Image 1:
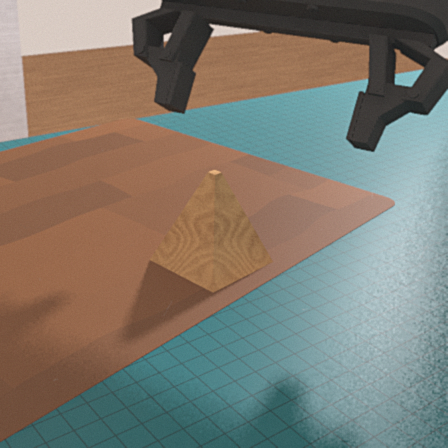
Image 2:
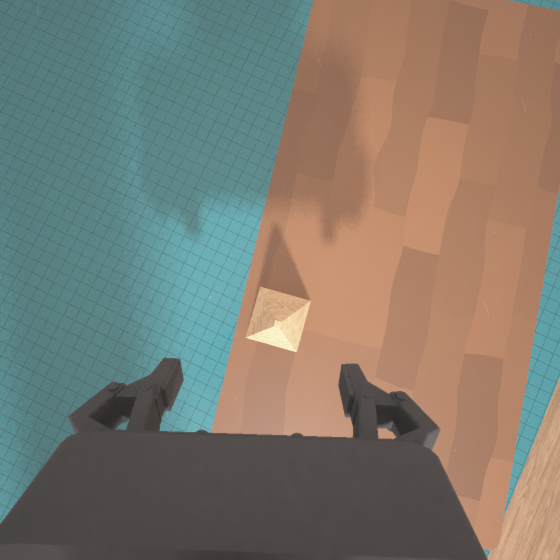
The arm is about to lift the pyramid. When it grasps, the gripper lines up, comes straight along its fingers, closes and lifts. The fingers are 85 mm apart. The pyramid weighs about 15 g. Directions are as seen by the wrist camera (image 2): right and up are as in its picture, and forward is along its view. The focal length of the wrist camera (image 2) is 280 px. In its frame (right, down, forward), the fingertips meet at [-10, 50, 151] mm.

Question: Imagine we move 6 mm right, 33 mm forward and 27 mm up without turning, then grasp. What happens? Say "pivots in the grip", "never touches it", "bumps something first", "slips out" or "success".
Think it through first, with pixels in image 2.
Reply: Open fingertips: [209, 311] and [338, 315]
Their height above the table: 28 mm
Way in: clear.
The fingers overlap it by 17 mm from their tips.
Width at the pads: 19 mm
Once gripped, the pads press on it about 25° from head-on.
Weight: about 15 g
Center of mass: [278, 320]
The pads can hold that.
Answer: success

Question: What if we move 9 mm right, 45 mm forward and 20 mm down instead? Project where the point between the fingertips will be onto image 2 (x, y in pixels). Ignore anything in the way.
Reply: [277, 379]

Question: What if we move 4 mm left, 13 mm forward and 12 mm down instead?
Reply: [255, 384]

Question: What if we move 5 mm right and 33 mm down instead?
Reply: [269, 432]

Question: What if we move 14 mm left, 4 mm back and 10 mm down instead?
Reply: [233, 392]

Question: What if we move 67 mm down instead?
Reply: [260, 496]

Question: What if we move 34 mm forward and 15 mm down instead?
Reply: [264, 377]

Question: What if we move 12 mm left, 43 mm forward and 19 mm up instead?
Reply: [247, 324]

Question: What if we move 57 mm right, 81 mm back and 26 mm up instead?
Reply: [465, 373]
